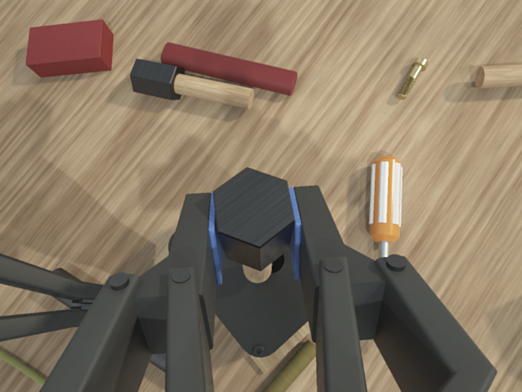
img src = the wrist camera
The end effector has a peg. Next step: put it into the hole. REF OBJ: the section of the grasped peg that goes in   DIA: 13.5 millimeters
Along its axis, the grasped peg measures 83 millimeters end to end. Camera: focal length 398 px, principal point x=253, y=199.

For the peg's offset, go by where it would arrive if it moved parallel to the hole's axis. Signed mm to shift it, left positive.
-5.6 mm
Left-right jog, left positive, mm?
-5.6 mm
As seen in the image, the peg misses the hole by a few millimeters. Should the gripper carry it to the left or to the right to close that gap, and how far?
To the right, 5.6 mm
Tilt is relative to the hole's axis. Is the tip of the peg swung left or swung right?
It's swung left.
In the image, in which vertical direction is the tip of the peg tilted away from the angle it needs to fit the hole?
Down
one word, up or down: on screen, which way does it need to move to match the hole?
up
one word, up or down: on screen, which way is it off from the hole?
down
